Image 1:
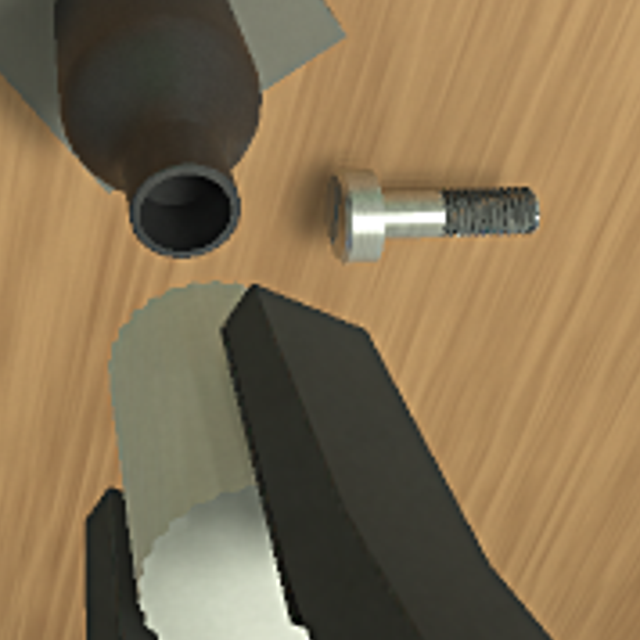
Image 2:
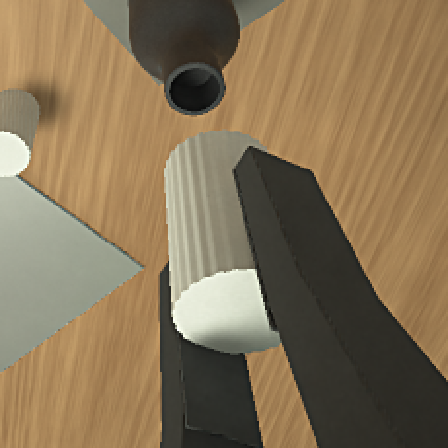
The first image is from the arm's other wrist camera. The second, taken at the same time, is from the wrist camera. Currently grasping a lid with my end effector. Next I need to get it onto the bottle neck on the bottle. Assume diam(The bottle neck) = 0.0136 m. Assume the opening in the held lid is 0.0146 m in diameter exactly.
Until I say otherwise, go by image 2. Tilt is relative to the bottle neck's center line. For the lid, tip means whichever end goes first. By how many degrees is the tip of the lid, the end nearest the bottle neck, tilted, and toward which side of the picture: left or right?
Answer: 2° to the right
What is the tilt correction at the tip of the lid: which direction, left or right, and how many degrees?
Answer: Left, 2°
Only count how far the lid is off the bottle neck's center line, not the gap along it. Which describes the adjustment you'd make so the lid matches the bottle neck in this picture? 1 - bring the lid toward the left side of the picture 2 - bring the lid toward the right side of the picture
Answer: 1
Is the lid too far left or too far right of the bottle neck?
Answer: right
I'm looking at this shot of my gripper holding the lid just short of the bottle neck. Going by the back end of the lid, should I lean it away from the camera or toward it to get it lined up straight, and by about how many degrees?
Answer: Toward the camera, 5°
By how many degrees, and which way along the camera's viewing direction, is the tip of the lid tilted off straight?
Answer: 5° toward the camera
